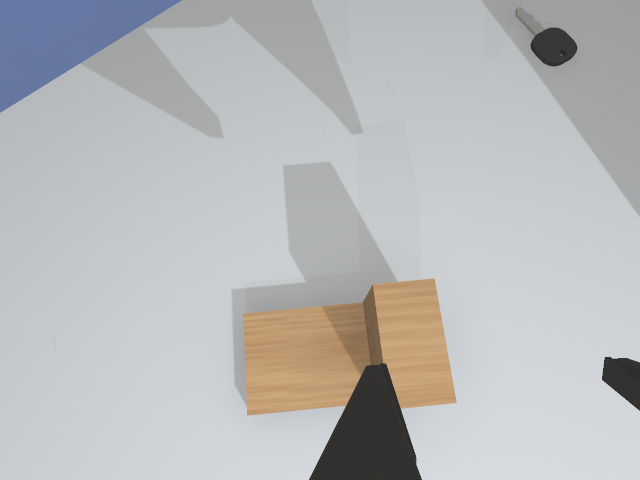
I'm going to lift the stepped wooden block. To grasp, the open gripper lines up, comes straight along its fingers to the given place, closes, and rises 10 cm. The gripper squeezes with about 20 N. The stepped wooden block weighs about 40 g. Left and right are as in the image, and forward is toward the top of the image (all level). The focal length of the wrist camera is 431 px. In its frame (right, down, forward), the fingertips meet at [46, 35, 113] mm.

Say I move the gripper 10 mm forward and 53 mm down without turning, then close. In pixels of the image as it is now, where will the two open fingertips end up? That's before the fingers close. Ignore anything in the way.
[365, 348] and [512, 343]

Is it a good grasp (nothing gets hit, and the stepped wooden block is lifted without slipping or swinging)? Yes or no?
Yes

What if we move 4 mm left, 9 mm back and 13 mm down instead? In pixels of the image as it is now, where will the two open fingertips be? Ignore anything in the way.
[366, 407] and [565, 401]

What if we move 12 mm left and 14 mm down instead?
[337, 374] and [530, 368]

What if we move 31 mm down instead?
[372, 374] and [544, 369]
